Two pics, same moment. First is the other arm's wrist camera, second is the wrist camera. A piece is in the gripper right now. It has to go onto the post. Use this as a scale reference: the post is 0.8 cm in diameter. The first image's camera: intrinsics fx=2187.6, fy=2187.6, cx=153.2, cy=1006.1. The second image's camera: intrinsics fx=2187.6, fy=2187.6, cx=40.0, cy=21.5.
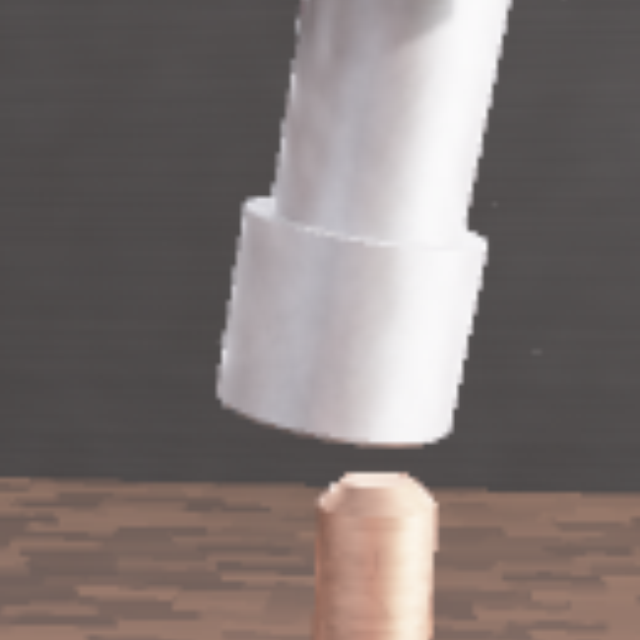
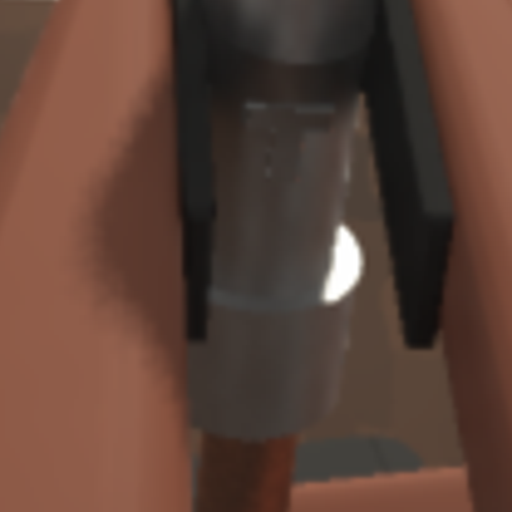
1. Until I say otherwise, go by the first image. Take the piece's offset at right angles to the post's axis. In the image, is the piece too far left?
Yes
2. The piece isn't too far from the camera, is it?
Yes, it is.
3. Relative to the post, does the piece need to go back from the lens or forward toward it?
Forward toward the lens, 2 mm.
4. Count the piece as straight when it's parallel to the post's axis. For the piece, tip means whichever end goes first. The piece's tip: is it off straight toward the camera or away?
Away, by 2°.
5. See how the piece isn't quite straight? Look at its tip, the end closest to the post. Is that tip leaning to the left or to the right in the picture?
Left
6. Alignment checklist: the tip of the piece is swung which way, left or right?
left
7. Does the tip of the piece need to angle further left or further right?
Further right
